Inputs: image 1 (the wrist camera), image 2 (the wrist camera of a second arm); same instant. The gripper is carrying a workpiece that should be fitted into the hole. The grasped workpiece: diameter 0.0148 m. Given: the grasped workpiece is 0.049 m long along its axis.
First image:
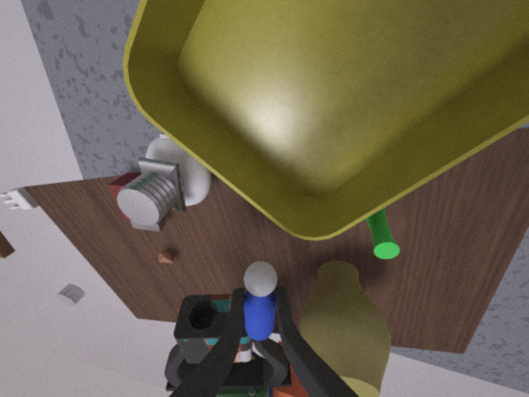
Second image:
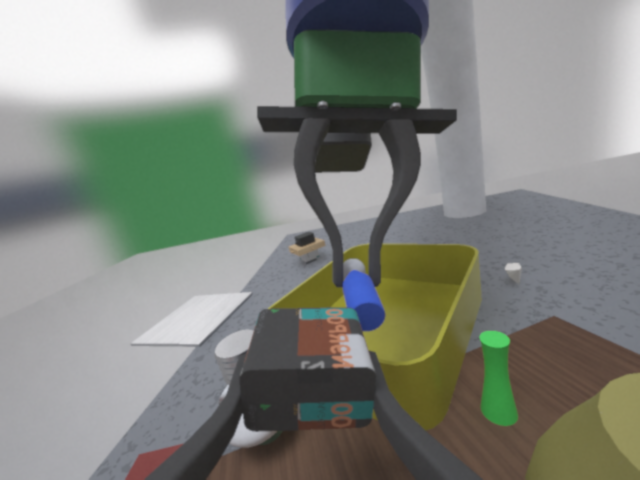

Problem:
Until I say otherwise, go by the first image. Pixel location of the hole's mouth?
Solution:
(203, 314)
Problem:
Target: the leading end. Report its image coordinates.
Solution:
(259, 325)
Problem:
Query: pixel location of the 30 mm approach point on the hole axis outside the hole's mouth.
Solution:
(193, 280)
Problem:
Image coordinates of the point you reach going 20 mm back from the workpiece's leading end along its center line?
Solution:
(260, 305)
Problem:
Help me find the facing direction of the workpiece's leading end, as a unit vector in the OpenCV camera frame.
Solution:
[-0.02, 0.79, 0.61]
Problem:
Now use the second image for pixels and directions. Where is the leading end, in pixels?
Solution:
(367, 317)
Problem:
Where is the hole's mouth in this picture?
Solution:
(293, 333)
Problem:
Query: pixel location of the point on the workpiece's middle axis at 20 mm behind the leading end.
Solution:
(359, 291)
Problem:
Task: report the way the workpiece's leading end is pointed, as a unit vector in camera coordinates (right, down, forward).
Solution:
[0.03, 0.34, -0.94]
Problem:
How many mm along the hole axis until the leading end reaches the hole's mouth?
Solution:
0.5 mm
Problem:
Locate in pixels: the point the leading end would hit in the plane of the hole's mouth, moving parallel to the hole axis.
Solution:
(367, 318)
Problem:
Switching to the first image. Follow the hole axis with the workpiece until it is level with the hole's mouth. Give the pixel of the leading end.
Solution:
(259, 325)
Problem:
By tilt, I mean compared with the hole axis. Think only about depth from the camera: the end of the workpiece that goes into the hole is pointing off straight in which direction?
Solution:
Away from the camera
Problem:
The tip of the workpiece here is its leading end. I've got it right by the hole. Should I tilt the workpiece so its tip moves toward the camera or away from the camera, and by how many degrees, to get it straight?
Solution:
Tip toward the camera, 3°
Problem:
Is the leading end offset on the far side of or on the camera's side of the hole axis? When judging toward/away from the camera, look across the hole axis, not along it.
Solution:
Camera's side
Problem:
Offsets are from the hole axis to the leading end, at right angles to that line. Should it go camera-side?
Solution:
No.
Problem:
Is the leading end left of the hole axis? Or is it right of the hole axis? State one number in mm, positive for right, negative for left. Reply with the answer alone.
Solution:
27.2
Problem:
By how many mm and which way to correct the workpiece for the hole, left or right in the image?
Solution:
27.2 mm left
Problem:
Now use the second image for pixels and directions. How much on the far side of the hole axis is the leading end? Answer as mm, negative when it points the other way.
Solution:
-2.5
